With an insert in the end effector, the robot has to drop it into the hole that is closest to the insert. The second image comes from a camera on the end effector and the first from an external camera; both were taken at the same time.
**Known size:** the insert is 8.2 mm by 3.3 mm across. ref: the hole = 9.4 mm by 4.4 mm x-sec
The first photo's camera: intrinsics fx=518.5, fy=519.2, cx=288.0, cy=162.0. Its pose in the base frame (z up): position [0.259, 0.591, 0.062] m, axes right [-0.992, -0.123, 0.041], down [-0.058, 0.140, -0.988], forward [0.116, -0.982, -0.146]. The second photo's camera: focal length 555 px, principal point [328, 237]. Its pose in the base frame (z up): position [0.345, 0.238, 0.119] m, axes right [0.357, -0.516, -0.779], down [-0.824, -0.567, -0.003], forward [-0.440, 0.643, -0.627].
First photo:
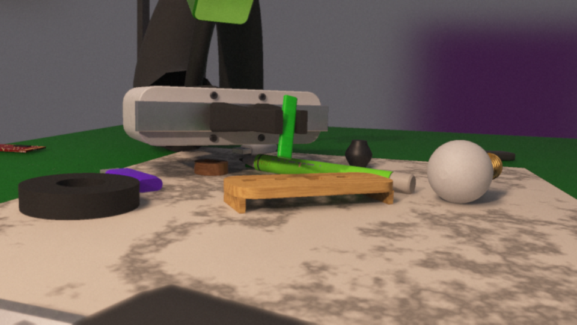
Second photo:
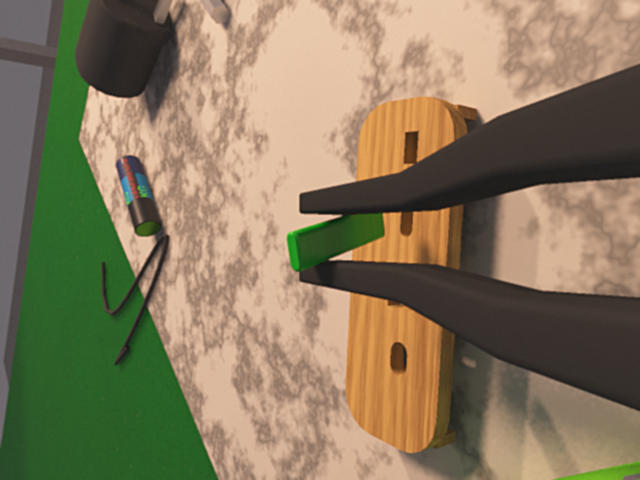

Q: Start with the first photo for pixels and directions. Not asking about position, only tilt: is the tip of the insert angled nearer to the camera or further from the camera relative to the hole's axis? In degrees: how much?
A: nearer, 19 deg

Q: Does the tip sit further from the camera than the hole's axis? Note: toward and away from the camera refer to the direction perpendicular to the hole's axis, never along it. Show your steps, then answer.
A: The first photo: tip at [284, 158], hole at [283, 179]
The second photo: tip at [379, 221], hole at [406, 219]
Let g be the gap along the axis, d the offset away from the first photo's camera, and s the offset to the right in the first photo
s ≈ 0.3 mm
In the first photo it looks 11.1 mm out along the axis: 0.98 g + 0.18 d = 11.1
In the second photo it looks 6.7 mm out along the axis: 0.68 g - 0.66 d + 0.3 s = 6.7
Solving: g = 11.1 mm, d = 1.4 mm
=> yes

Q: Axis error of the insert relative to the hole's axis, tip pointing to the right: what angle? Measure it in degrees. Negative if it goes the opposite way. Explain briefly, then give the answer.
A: Tip at [284, 158]
30 mm back along its center line: [289, 103]
If it were straight, that would be at [286, 101]
The difference has a component of 3.4 px to the right
At about 1.89 px/mm, that's 3.4 / 1.89 = 1.8 mm
Its back end leans asin(1.8 / 30) = 3° that way, so its tip points to the left
=> -3

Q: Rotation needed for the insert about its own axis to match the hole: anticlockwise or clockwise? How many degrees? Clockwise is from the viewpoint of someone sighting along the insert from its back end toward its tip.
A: clockwise, 4 deg
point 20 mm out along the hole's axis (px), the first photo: [284, 141]
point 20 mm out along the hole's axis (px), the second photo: [348, 217]
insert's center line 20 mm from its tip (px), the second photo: [333, 238]
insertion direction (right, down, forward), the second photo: [0.78, 0.00, 0.63]
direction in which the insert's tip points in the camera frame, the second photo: [0.57, -0.20, 0.80]
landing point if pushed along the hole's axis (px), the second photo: [409, 222]
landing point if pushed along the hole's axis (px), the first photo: [283, 178]
